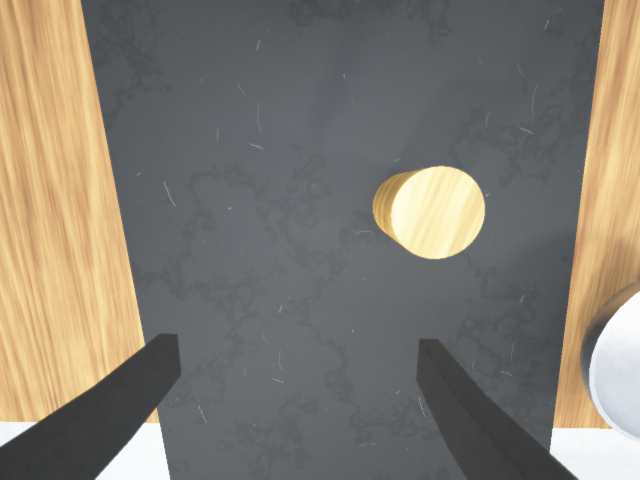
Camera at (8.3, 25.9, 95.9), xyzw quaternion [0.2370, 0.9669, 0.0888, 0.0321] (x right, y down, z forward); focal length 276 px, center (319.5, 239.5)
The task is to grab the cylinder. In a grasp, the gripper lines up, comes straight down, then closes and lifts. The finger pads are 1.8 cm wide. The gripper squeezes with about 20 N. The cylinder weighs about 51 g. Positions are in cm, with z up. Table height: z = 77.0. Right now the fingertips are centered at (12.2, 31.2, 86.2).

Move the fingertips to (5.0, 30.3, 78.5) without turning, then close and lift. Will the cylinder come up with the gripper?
Yes.

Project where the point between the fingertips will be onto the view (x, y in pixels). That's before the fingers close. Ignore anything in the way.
(403, 225)

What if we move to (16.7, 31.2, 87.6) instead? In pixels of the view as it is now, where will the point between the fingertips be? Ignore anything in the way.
(185, 431)

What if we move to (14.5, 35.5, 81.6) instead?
(306, 384)
